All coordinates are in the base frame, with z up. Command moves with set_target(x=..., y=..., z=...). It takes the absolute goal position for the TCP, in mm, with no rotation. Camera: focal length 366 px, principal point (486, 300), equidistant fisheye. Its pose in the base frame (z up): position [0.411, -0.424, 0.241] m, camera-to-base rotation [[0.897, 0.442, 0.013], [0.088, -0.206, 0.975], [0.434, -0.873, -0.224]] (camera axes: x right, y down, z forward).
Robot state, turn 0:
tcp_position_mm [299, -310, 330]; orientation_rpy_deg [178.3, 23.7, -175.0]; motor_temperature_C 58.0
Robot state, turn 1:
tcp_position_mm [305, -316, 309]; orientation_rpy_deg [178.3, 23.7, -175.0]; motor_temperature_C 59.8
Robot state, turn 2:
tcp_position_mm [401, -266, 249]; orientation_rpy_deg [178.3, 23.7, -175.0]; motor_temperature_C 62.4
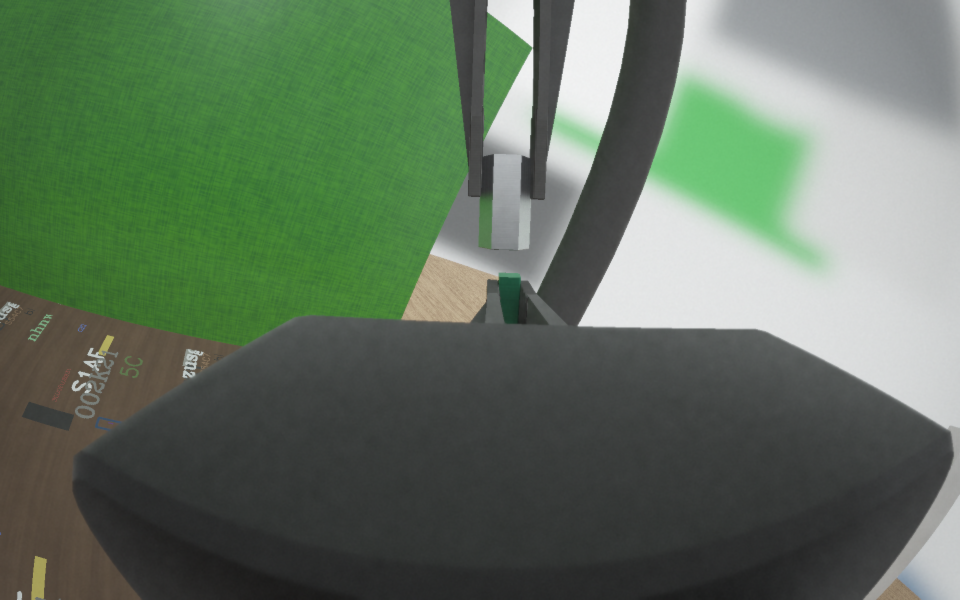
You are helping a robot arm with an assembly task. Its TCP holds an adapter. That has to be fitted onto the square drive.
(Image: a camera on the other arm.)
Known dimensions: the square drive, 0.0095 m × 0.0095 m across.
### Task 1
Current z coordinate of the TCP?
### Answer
249 mm
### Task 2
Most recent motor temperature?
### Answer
62.4 C
